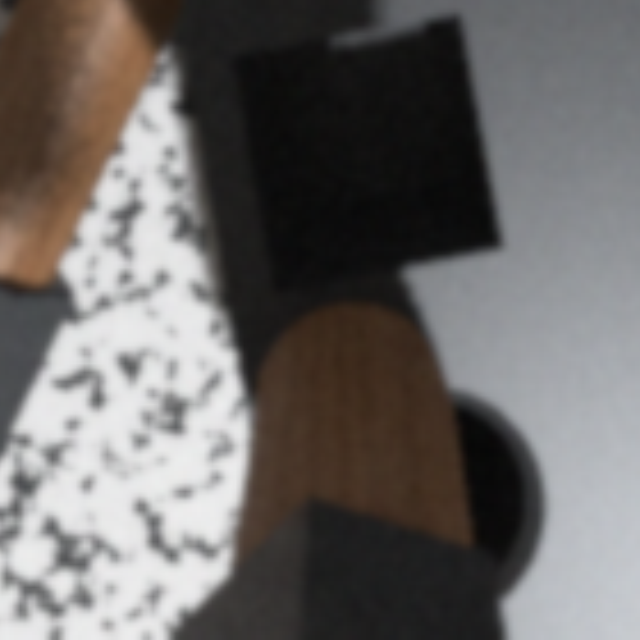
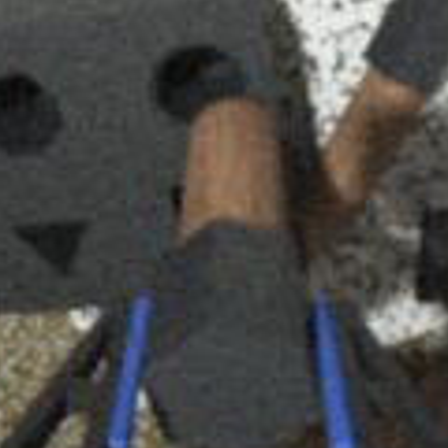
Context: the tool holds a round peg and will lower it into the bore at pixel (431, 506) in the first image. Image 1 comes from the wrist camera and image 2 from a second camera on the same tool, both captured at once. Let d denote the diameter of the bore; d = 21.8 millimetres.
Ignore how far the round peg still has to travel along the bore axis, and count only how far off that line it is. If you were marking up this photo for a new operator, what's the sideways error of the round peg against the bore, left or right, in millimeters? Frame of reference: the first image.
Left, 8 mm
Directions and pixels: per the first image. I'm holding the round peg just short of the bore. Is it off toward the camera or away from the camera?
It's off toward the camera.
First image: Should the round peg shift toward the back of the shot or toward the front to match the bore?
Toward the back
